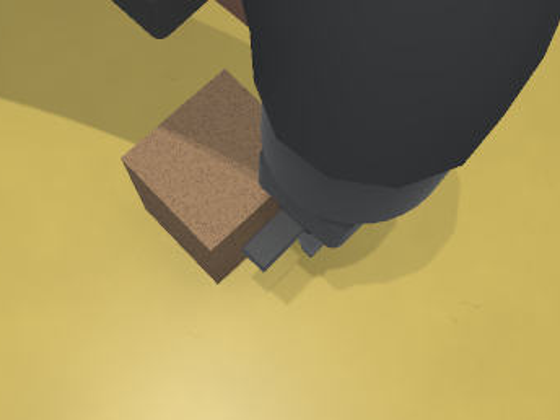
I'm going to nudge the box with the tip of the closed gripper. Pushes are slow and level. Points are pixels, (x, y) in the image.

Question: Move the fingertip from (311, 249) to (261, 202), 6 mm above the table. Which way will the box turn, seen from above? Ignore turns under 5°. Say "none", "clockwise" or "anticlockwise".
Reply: anticlockwise
